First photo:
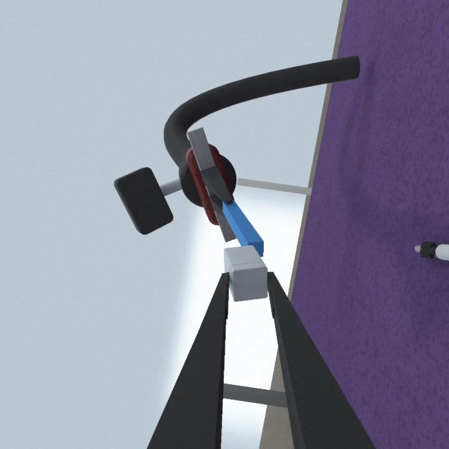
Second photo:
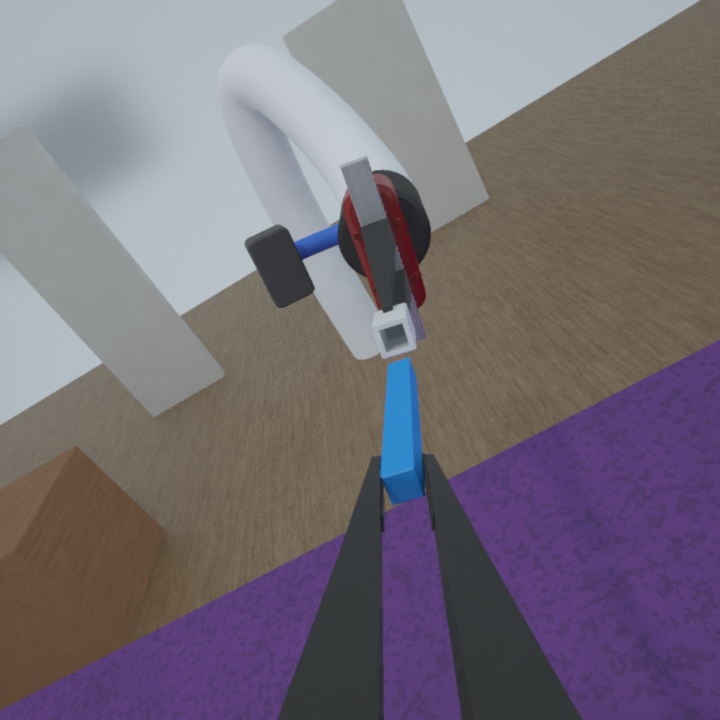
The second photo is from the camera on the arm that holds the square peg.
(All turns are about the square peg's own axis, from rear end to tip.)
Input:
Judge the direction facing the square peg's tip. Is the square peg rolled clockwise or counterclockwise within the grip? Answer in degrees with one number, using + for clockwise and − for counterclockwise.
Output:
17.5
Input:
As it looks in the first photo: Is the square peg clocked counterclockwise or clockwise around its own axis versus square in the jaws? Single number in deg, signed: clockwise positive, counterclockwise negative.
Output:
17.5
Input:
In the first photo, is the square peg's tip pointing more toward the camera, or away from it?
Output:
toward
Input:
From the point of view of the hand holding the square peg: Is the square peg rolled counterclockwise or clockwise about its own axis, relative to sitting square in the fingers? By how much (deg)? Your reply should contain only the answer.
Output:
17.5 degrees counterclockwise
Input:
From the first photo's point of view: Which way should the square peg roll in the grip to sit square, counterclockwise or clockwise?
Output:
counterclockwise
